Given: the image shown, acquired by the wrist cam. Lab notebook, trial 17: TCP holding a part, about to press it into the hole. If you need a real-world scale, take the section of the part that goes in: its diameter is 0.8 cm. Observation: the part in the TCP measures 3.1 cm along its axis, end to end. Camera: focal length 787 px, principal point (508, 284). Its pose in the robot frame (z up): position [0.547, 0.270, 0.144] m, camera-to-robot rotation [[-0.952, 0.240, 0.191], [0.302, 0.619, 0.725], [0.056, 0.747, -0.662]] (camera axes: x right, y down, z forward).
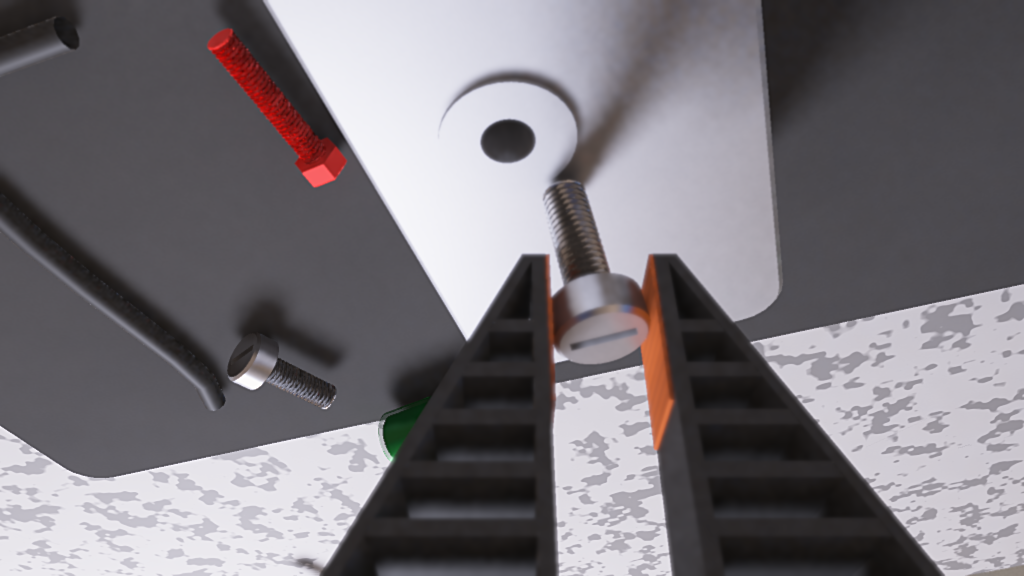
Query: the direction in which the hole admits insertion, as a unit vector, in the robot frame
[0.00, 0.00, -1.00]

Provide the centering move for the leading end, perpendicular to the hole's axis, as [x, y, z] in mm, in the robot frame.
[5.7, -14.0, 0.0]

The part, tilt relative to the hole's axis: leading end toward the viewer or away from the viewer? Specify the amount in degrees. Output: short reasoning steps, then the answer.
Leading end at (563, 194)
30 mm back along its center line: (602, 334)
If it were straight, that would be at (584, 329)
The difference has a component of 8.8 px away from the viewer
At about 4.04 px/mm, that's 8.8 / 4.04 = 2.2 mm
Its back end leans asin(2.2 / 30) = 4° that way, so its leading end points toward the viewer
Answer: 4° toward

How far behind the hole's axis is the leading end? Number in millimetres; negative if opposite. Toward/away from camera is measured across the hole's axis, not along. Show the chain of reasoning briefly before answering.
Leading end at (563, 194), hole at (508, 141)
Gap along the axis ≈ 0.6 mm
Pushed straight in, it lands at (563, 192)
Its miss has a component of 57.6 px away from the viewer
Scale that way ≈ 4.53 px/mm
Offset = 57.6 / 4.53 = 12.7 mm
Answer: +12.7

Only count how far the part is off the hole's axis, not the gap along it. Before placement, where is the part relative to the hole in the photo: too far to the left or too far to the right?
It's too far to the right.

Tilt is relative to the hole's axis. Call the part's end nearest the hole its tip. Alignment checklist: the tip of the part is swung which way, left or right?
left

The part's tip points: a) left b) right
a

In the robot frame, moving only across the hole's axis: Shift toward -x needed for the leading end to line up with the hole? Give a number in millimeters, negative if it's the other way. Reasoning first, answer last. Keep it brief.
Move to the right ≈ -8.2 mm, along [-0.98, 0.19, 0.00]
Move away from the viewer ≈ -12.7 mm, along [0.19, 0.98, 0.00]
x: -8.2 × -0.98 + -12.7 × 0.19 = 5.6 mm
Answer: -5.6

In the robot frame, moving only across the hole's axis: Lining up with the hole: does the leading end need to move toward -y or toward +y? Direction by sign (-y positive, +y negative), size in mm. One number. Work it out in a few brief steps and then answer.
Move to the right ≈ -8.2 mm, along [-0.98, 0.19, 0.00]
Move away from the viewer ≈ -12.7 mm, along [0.19, 0.98, 0.00]
y: -8.2 × 0.19 + -12.7 × 0.98 = -14.0 mm
Answer: +14.0

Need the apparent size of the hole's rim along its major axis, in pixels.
56

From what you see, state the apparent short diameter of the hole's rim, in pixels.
44

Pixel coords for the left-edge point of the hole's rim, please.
(480, 145)

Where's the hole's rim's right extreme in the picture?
(535, 138)

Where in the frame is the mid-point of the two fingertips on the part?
(595, 283)

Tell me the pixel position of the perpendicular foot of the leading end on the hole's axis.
(508, 143)
